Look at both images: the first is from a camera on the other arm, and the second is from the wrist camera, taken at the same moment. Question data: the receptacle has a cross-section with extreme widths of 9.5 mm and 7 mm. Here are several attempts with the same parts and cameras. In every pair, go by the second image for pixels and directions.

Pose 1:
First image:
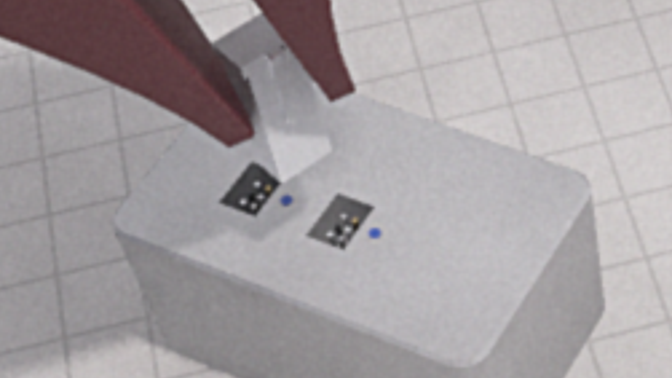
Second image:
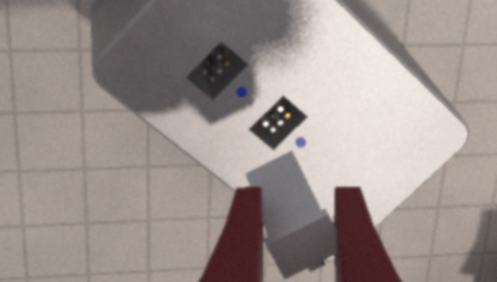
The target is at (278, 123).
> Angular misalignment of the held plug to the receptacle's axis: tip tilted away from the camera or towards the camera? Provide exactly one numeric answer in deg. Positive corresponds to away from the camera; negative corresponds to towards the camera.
2

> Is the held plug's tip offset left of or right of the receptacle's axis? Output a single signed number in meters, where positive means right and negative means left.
-0.004

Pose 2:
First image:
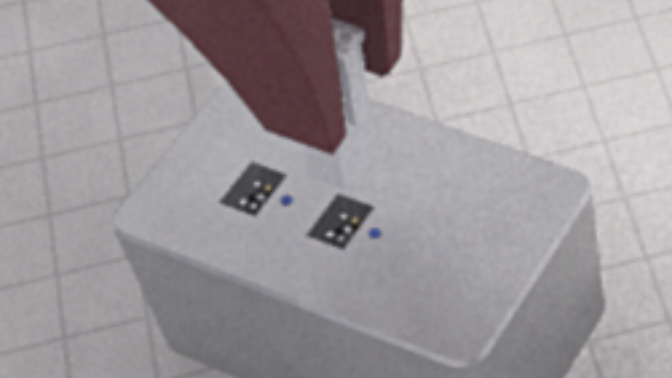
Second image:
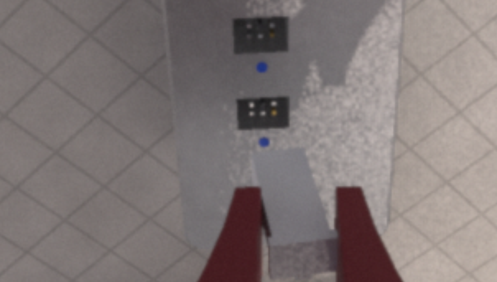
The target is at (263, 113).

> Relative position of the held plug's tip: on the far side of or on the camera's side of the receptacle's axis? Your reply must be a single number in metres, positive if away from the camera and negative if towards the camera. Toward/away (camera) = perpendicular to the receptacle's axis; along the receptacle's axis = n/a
0.002

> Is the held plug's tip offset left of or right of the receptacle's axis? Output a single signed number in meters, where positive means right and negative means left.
0.002

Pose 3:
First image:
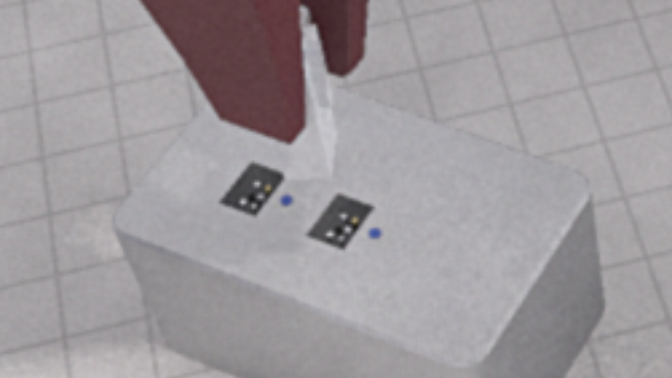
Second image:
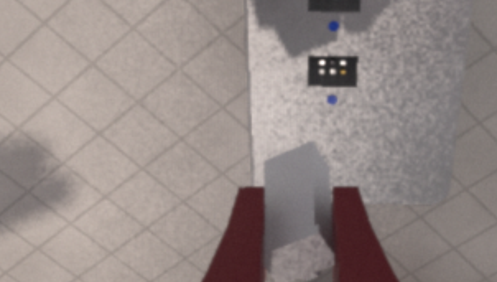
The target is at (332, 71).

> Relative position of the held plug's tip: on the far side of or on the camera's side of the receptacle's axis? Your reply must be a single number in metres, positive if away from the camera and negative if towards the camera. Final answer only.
0.004

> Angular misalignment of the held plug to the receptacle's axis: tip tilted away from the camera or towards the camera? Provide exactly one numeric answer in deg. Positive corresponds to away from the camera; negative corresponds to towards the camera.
0

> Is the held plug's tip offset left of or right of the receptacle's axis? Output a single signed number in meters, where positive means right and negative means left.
-0.006

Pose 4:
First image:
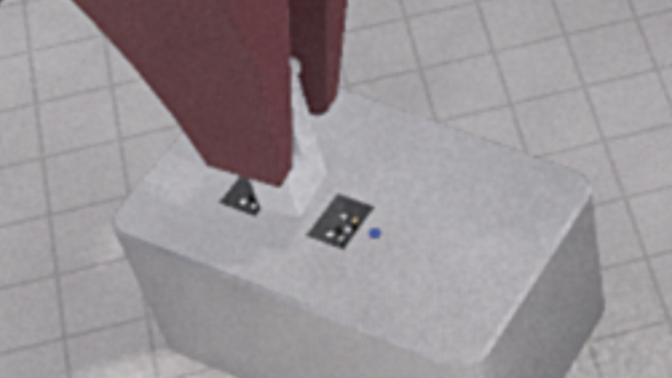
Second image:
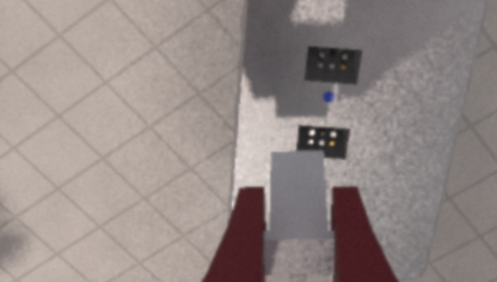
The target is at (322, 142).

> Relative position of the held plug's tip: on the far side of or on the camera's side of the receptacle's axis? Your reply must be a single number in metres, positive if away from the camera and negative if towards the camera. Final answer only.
-0.003

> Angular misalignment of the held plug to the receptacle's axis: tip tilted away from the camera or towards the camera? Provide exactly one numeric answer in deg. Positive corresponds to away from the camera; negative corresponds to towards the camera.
0

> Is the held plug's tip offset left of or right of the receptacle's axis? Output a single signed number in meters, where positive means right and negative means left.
-0.005

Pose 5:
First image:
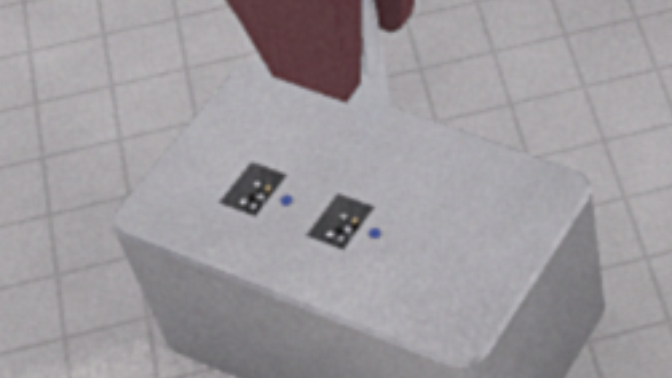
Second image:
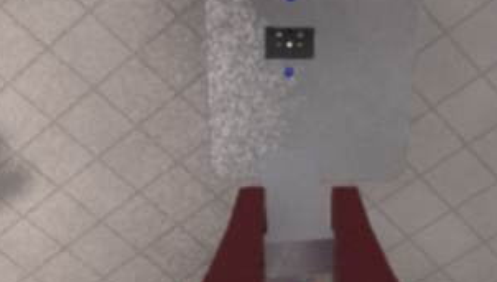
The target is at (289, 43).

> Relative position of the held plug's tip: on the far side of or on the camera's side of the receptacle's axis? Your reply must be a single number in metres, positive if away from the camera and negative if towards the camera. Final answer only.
0.009

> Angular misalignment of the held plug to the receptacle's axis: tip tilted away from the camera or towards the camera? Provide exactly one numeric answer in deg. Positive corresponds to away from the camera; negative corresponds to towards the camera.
0

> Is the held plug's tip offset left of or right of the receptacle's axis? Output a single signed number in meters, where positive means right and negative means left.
0.000
